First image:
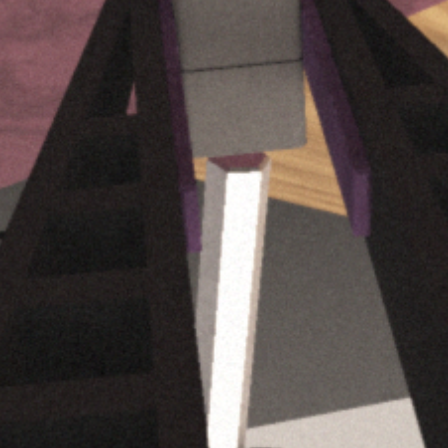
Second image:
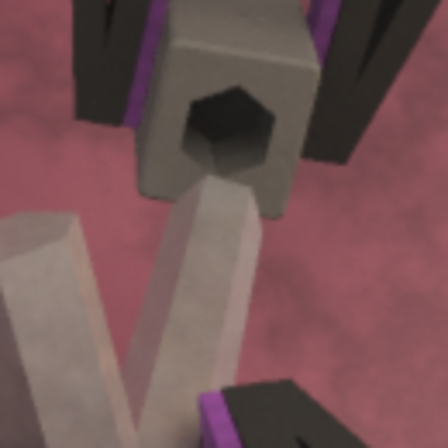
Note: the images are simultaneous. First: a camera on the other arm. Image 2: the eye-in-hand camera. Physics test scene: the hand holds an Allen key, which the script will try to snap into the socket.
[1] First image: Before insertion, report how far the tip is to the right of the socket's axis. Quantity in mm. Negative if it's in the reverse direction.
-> -0.4
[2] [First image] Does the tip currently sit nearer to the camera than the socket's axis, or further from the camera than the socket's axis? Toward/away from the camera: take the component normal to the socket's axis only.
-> Further
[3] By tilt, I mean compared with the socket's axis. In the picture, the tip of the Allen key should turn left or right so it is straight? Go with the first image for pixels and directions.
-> left
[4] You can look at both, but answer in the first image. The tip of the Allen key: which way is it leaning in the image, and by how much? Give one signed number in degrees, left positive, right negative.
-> -8°
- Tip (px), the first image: [239, 155]
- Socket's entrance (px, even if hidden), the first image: [240, 124]
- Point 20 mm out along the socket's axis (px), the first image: [252, 284]
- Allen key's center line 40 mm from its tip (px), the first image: [216, 441]
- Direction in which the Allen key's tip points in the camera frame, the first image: [0.03, -0.91, -0.41]
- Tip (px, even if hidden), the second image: [217, 216]
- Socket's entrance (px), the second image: [227, 133]
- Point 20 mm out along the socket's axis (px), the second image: [242, 227]
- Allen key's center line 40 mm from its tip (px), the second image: [162, 443]
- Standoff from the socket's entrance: 6.2 mm
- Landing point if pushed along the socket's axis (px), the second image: [213, 188]
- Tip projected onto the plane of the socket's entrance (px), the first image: [235, 104]
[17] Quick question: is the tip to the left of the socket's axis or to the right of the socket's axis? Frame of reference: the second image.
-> Left
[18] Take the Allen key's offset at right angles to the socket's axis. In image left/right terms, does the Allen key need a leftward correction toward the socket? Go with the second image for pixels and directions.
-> No
